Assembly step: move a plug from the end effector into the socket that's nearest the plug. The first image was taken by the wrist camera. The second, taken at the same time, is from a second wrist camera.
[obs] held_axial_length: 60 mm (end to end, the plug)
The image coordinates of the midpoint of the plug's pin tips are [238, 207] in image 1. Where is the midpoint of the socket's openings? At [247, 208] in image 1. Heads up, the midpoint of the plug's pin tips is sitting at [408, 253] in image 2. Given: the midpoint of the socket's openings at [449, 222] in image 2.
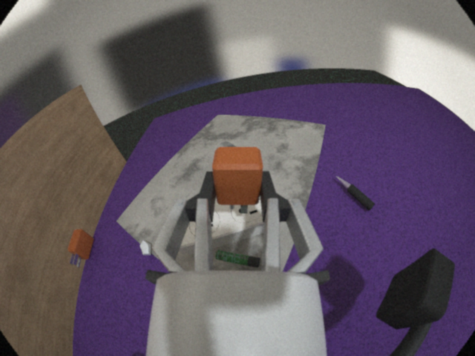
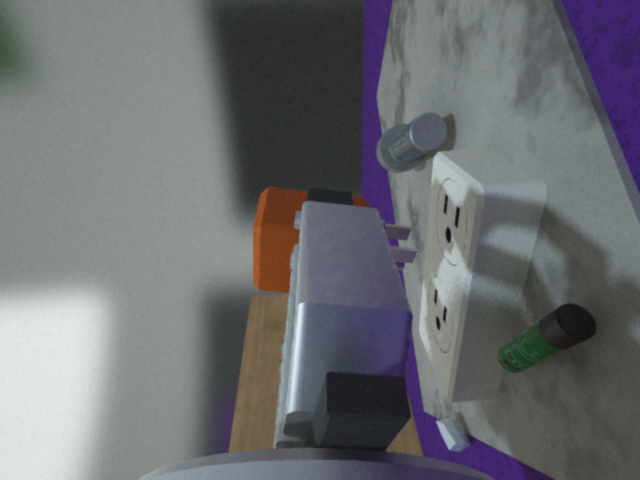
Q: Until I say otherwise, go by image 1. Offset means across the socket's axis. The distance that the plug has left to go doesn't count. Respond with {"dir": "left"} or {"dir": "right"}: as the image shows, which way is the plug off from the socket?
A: {"dir": "left"}
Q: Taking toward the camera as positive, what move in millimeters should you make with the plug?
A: -9 mm
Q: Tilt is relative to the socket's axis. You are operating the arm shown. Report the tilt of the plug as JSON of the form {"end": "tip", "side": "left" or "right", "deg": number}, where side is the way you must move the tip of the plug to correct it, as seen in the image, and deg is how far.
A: {"end": "tip", "side": "right", "deg": 11}
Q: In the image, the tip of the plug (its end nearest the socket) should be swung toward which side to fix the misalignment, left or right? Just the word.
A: right
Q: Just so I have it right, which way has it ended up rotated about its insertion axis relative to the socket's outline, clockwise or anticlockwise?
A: Clockwise
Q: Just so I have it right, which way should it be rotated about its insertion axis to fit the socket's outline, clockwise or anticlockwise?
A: Anticlockwise
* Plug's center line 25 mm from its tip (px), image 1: [238, 189]
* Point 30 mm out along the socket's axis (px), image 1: [241, 190]
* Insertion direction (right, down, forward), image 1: [0.20, 0.68, 0.70]
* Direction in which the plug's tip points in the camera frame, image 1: [0.01, 0.74, 0.68]
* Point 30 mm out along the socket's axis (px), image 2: [376, 227]
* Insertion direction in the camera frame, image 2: [1.00, -0.08, -0.01]
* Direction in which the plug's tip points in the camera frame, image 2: [0.99, 0.10, 0.08]
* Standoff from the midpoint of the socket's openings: 19 mm
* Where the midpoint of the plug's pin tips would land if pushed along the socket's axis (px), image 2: [455, 250]
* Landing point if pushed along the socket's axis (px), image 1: [241, 217]
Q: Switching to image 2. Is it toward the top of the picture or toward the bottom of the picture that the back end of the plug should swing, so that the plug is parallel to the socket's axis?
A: Down
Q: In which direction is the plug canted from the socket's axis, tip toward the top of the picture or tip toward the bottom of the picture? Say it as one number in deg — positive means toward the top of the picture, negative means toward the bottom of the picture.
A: -10
